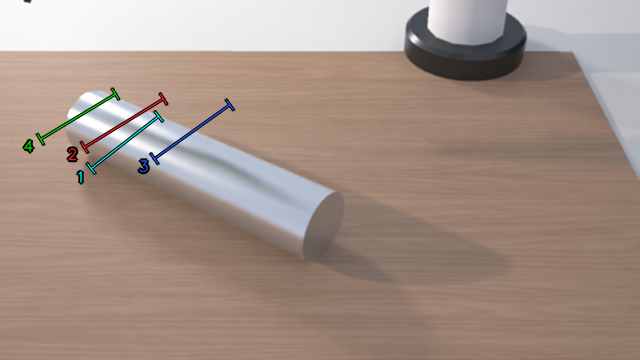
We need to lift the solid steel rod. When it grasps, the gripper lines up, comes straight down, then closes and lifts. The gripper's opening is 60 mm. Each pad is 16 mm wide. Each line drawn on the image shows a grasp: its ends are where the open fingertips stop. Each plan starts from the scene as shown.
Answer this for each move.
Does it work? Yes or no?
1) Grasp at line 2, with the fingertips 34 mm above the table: No
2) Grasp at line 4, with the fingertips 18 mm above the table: No
